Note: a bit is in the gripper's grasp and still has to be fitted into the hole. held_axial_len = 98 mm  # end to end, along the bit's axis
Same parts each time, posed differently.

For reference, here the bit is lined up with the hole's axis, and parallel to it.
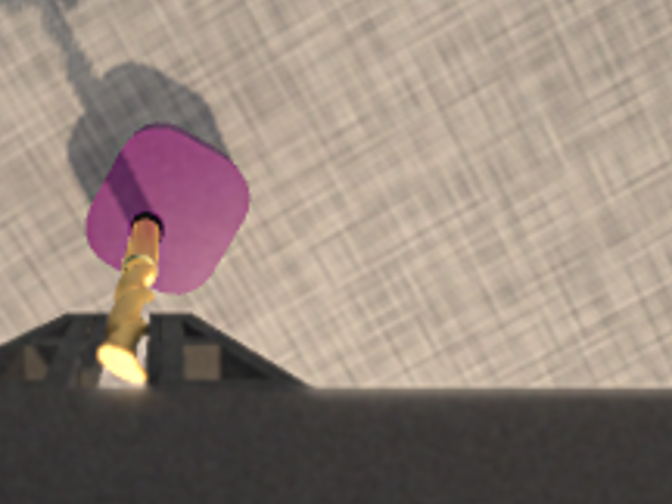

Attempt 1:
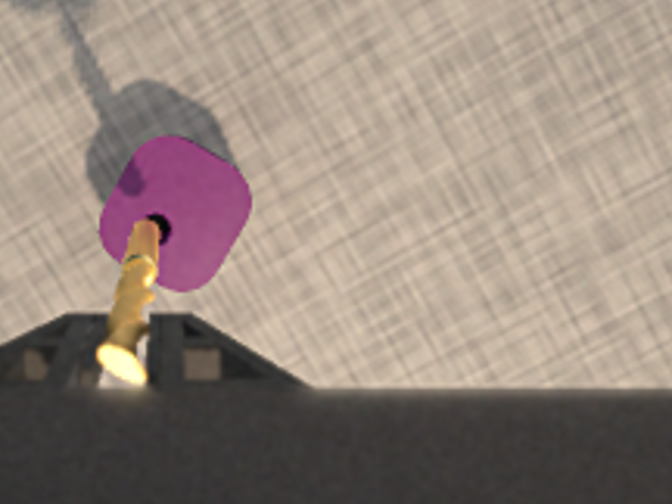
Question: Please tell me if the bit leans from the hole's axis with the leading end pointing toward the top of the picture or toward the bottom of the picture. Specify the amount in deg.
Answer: 3.1° up
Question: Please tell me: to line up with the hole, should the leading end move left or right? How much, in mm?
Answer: 1.2 mm right
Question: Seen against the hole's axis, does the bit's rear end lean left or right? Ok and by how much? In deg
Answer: 2.6° right
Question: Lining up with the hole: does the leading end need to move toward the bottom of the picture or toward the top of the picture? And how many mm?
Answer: 1.9 mm down
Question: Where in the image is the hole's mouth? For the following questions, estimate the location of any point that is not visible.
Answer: [155, 229]
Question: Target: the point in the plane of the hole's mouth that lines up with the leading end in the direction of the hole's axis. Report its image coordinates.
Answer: [151, 222]
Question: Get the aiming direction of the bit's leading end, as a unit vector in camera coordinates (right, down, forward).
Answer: [0.00, -0.22, 0.97]
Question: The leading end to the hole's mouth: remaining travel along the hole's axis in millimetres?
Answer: Hard to tell from nearly end-on: roughly 4 to 27 mm. A look from the side would settle it.

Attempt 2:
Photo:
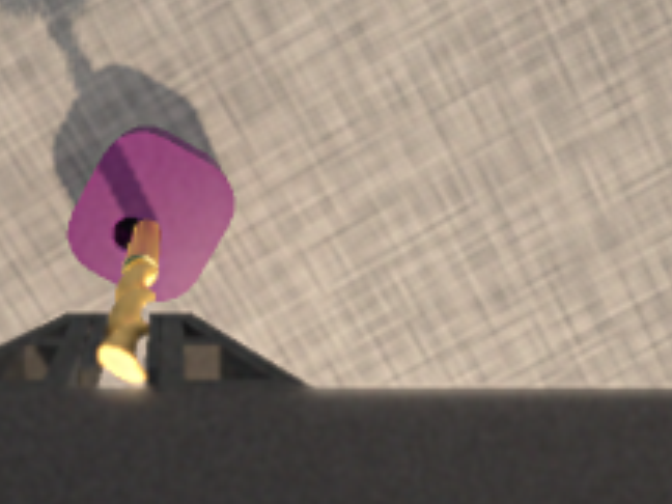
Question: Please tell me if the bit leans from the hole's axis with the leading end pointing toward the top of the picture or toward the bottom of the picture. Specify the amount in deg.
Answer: 0.0°
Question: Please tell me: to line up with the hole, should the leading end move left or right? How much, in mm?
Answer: 5.1 mm left
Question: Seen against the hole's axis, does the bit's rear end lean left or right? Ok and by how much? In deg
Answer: 0.2° left
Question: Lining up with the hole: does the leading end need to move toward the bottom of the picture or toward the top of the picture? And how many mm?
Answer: 0.9 mm down
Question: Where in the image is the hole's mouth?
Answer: [129, 233]
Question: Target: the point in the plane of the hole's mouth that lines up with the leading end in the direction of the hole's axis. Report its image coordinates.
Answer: [147, 230]
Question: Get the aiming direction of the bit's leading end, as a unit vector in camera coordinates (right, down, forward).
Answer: [0.01, -0.22, 0.97]
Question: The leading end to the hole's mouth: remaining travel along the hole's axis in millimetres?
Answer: Hard to tell from nearly end-on: roughly 0 to 8 mm. A look from the side would settle it.

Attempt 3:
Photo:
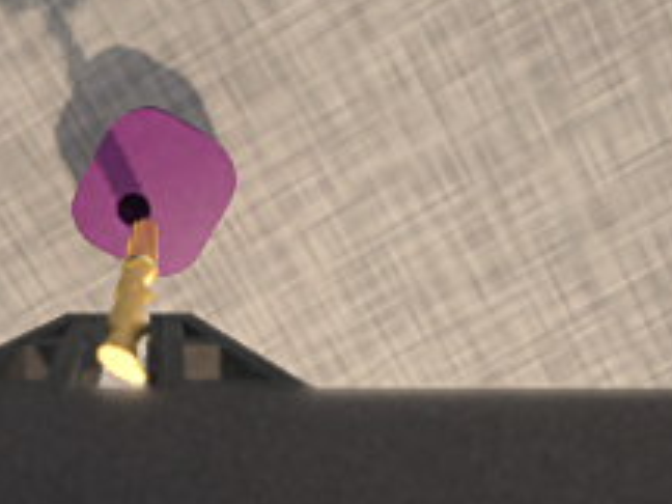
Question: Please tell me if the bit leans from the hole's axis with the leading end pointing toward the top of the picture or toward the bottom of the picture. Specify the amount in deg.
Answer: 0.0°
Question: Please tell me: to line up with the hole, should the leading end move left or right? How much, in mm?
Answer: 3.8 mm left
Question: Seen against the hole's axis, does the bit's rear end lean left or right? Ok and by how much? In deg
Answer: 0.0°
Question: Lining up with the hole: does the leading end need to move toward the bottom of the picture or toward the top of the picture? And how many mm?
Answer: 5.1 mm up
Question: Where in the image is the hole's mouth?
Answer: [132, 209]
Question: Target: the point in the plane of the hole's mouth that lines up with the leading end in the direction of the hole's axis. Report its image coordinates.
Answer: [146, 227]
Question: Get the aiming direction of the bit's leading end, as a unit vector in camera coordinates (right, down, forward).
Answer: [0.00, -0.22, 0.97]
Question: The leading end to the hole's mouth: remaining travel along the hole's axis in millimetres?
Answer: Hard to tell from nearly end-on: roughly 0 to 13 mm. A look from the side would settle it.

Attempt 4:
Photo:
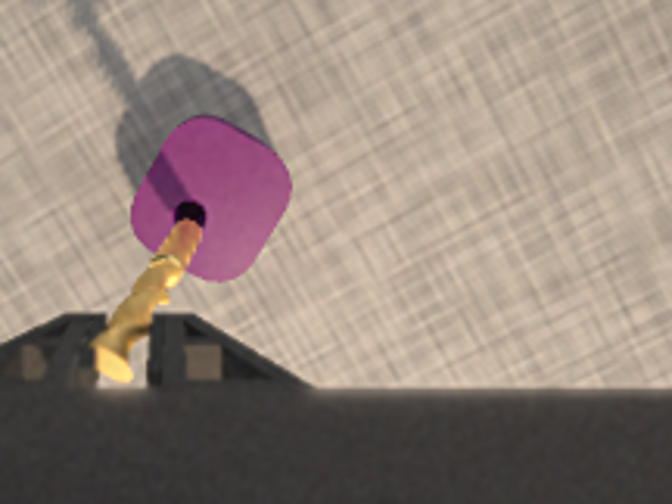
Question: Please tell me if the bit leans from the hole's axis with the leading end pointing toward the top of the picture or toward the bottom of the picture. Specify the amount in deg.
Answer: 0.0°
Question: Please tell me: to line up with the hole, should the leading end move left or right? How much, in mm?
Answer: 0.0 mm
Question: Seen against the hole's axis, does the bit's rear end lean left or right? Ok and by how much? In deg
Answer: 4.1° left
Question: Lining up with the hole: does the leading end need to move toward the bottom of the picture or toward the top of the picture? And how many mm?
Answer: 2.3 mm up
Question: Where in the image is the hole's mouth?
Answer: [189, 216]
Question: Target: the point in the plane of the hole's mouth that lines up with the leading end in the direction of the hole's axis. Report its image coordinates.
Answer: [189, 224]
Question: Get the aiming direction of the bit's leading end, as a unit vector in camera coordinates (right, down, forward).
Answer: [0.14, -0.22, 0.97]
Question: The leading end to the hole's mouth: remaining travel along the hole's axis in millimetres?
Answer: Hard to tell from nearly end-on: roughly 0 to 18 mm. A look from the side would settle it.

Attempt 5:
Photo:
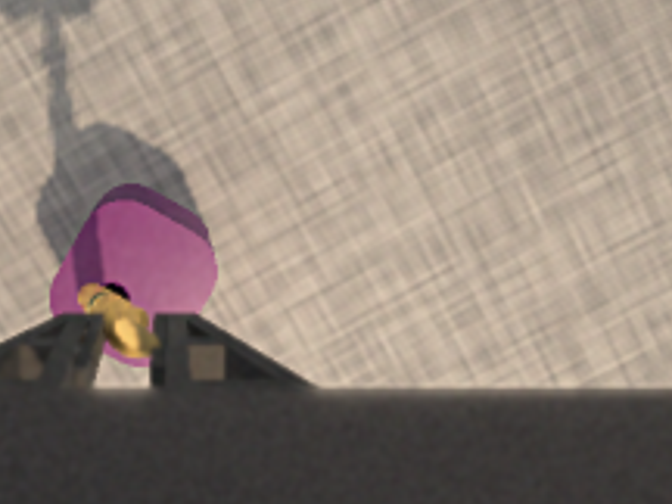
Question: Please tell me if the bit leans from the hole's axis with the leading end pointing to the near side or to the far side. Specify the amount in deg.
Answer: 15.1° to the far side
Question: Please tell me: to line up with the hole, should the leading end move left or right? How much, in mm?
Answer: 5.3 mm right
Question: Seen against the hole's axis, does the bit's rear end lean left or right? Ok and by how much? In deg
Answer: 5.5° right
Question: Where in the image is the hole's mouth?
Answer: [111, 300]
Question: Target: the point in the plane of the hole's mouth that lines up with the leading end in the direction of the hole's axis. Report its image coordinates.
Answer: [92, 296]
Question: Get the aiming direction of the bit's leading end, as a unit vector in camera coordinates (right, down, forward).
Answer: [-0.17, 0.00, 0.98]
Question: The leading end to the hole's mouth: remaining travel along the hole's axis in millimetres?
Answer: Hard to tell at this size: roughly 0 to 6 mm. A closer look would settle it.

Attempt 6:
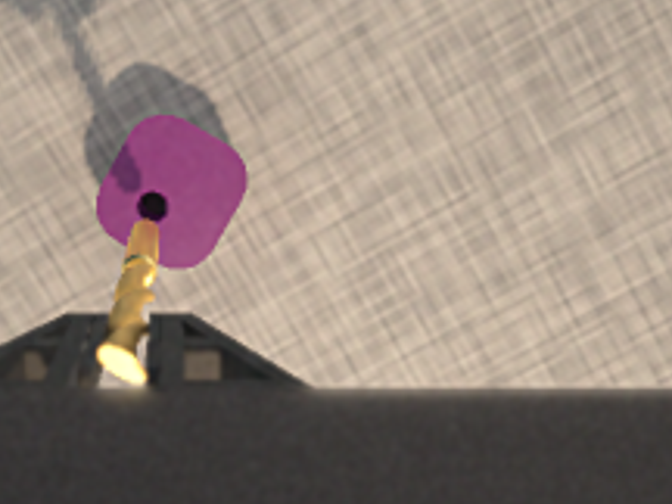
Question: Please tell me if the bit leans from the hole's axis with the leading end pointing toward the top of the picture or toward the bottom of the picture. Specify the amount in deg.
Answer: 4.1° up
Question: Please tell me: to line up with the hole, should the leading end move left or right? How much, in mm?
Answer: 0.1 mm right
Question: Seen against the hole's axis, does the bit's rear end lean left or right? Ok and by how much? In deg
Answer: 2.4° right
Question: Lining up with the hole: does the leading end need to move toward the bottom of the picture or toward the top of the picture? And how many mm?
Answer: 5.0 mm up
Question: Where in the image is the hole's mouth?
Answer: [151, 206]
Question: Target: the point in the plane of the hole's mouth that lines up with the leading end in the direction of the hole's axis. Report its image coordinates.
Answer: [151, 222]
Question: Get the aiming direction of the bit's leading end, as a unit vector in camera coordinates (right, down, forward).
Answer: [0.00, -0.22, 0.97]
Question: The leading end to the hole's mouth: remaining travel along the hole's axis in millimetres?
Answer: Hard to tell from nearly end-on: roughly 7 to 31 mm. A look from the side would settle it.

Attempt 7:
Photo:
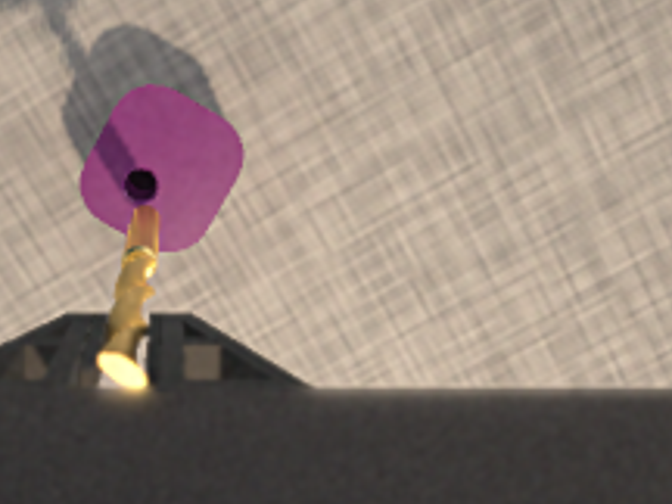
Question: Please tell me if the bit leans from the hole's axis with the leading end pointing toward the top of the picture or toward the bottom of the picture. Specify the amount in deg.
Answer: 2.9° up
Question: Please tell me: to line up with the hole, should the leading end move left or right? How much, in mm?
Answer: 1.8 mm left
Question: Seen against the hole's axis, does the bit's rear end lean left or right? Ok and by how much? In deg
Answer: 0.1° left
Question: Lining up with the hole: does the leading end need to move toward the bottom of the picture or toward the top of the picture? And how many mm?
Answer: 7.7 mm up
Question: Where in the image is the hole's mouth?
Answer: [140, 185]
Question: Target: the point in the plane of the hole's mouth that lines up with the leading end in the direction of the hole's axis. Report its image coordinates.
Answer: [147, 212]
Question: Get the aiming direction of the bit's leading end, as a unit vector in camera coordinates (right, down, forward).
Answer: [0.00, -0.27, 0.96]
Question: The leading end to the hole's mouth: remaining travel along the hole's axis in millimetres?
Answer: Hard to tell from nearly end-on: roughly 0 to 15 mm. A look from the side would settle it.
